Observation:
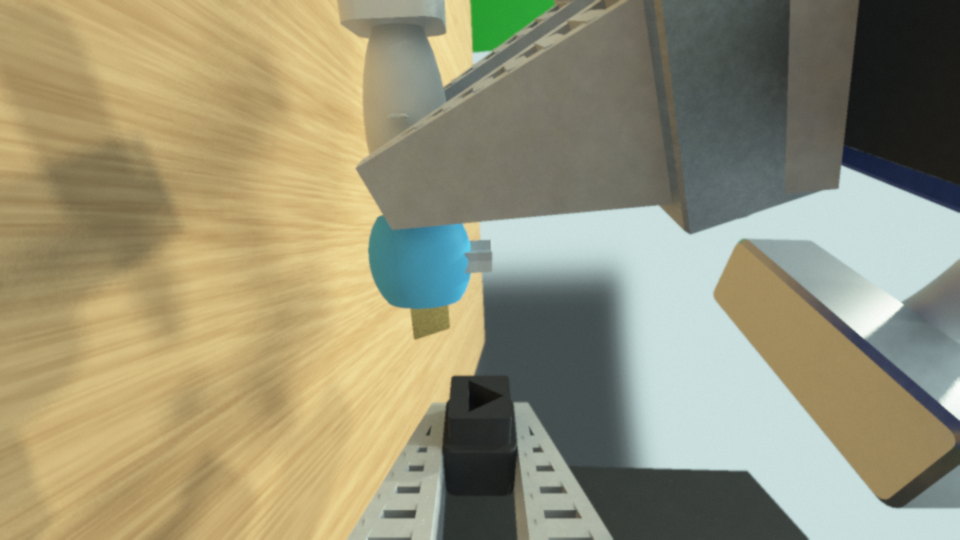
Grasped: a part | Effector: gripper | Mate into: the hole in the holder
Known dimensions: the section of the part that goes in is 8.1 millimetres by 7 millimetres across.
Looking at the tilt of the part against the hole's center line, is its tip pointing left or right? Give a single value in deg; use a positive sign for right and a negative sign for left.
1
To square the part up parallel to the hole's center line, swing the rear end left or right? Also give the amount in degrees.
right, 1°
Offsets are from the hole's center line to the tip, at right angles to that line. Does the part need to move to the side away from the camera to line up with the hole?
No
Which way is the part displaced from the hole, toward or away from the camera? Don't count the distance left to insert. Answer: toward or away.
away
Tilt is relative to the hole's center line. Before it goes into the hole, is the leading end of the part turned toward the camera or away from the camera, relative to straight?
toward
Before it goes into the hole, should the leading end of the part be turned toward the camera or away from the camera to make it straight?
away
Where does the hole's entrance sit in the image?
x=479, y=395
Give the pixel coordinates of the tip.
x=427, y=329
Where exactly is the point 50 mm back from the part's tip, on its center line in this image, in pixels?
x=400, y=62
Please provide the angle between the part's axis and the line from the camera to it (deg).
60°
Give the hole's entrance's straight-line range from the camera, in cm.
8.4 cm
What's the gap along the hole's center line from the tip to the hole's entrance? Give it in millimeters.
10.5 mm
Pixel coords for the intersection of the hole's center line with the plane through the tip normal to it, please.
x=479, y=357
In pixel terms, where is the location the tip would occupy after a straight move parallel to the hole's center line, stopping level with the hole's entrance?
x=431, y=366
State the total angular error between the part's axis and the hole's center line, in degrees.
9°
